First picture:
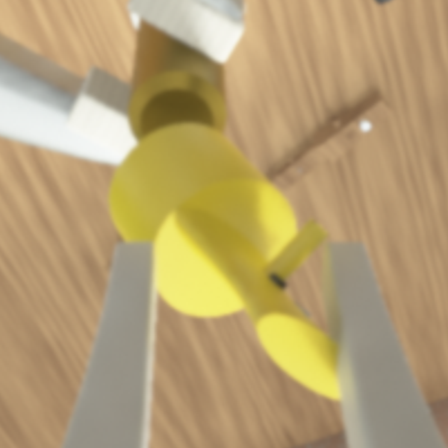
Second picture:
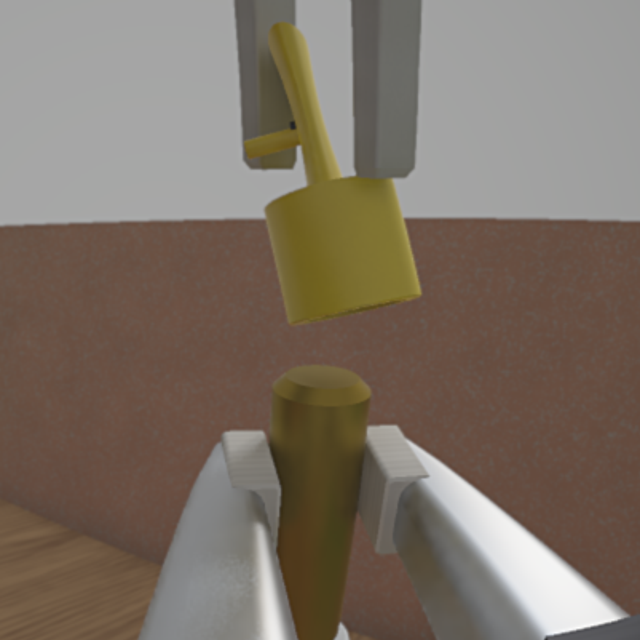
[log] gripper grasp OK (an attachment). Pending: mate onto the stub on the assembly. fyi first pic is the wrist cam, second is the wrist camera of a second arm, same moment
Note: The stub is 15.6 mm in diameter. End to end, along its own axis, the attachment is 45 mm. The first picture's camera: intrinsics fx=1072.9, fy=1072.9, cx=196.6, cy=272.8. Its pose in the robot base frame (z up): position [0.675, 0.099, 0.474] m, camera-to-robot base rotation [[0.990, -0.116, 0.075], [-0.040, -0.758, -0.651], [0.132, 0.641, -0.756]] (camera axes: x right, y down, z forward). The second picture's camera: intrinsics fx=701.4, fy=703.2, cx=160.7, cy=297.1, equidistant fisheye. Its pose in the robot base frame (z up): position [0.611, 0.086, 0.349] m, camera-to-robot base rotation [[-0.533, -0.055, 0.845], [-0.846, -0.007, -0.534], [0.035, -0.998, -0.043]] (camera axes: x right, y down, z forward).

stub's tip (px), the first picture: (176, 123)
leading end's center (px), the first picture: (176, 188)
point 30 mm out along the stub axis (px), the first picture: (173, 225)
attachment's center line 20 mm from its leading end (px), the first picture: (229, 253)
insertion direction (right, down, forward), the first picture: [0.00, -0.56, 0.83]
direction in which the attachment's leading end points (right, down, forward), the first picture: [-0.37, -0.50, 0.78]
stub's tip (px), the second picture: (322, 376)
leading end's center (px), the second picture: (355, 311)
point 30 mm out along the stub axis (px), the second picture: (333, 179)
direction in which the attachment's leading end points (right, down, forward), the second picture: [0.19, 0.97, -0.11]
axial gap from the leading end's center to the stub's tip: 9.6 mm
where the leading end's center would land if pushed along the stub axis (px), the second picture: (350, 370)
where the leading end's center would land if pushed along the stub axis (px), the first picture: (177, 158)
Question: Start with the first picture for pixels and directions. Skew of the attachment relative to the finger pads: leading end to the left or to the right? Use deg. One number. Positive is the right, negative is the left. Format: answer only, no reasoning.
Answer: -22
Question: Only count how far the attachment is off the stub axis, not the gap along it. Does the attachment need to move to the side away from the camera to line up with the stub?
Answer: No
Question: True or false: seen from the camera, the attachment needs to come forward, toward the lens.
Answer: True
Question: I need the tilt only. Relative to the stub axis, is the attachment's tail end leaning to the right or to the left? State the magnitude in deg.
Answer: right, 22 degrees
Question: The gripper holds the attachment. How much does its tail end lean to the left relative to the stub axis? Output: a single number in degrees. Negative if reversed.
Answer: -22
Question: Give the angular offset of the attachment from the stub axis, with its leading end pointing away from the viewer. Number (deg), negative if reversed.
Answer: 2
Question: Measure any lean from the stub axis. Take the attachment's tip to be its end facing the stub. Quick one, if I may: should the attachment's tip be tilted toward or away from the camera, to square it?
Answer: Toward
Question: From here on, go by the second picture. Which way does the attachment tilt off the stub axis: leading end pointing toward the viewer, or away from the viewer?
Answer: toward
